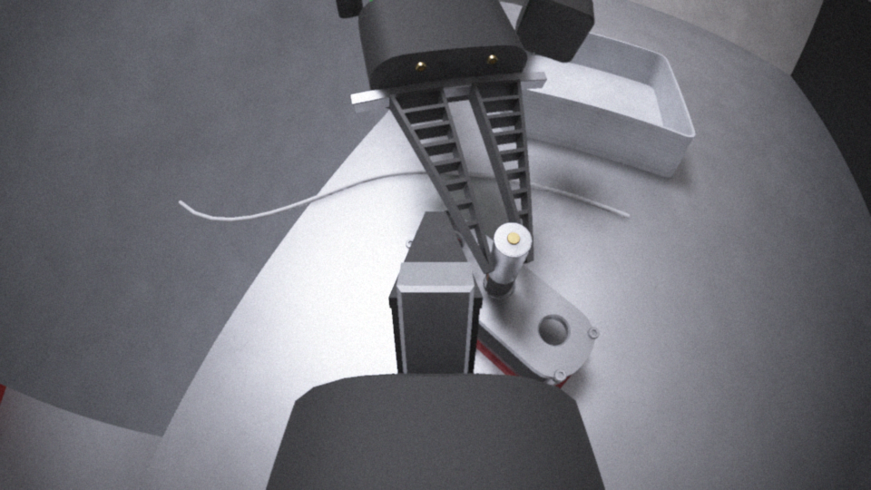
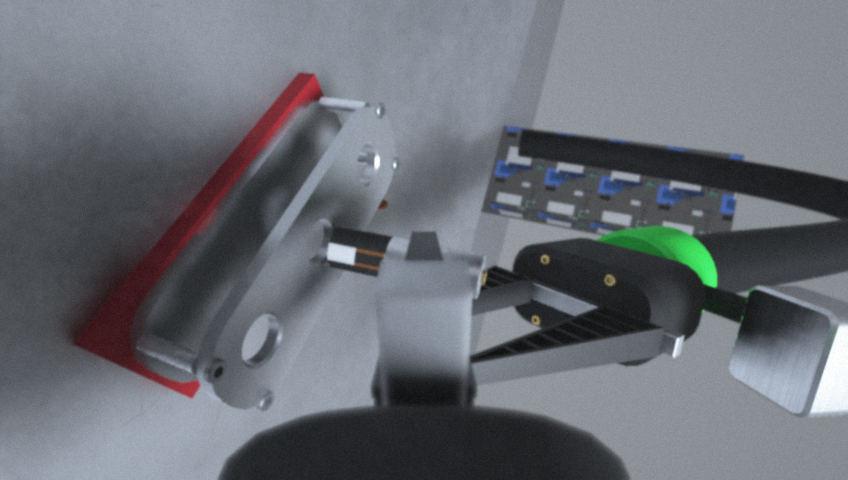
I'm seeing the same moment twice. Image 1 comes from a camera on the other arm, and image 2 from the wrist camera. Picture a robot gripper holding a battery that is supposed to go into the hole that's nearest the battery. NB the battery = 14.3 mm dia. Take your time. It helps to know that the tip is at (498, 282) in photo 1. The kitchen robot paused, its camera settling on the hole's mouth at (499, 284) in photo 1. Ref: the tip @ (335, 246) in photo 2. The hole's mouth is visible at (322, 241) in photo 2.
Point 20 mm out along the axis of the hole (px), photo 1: (504, 264)
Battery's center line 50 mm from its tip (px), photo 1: (513, 239)
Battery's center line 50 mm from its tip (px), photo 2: (481, 276)
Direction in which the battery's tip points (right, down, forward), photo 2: [-0.96, -0.19, 0.19]
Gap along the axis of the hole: 4.5 mm
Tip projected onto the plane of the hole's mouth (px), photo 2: (324, 244)
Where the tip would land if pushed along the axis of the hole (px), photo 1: (497, 286)

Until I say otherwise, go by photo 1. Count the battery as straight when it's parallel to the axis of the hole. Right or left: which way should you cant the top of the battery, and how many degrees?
Left, 2 degrees

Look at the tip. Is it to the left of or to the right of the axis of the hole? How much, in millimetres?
Left, 0.7 mm

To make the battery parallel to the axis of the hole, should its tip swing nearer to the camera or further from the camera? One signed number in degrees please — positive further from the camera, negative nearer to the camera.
-8

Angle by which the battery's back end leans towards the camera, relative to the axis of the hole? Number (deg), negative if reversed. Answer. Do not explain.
8

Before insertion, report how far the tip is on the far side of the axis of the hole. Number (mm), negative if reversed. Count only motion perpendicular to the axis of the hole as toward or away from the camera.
-1.7
